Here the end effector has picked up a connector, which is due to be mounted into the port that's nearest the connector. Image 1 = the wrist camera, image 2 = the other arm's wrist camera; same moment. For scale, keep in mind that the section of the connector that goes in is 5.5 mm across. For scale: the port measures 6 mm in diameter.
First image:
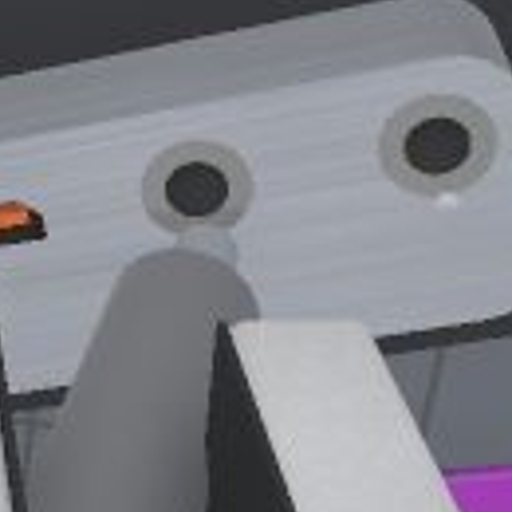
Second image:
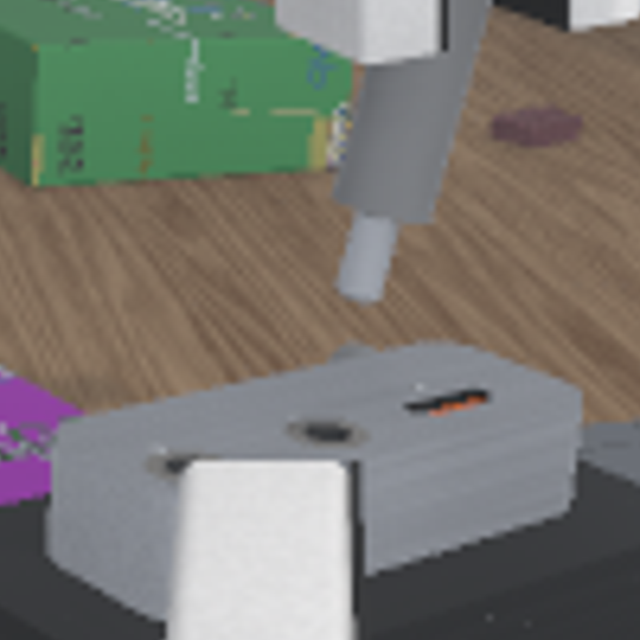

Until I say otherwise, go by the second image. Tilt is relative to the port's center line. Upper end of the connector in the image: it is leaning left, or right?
right

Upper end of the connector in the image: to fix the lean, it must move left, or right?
left

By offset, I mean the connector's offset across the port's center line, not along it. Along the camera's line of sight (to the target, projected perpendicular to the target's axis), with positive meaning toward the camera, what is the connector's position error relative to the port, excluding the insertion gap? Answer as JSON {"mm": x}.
{"mm": 3.4}

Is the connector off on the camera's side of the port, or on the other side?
the camera's side

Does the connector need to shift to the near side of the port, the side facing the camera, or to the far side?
far

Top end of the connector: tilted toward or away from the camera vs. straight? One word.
away

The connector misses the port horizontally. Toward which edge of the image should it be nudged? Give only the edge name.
left

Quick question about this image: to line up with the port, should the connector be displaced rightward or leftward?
It should be displaced leftward.

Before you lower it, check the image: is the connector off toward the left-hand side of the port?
No
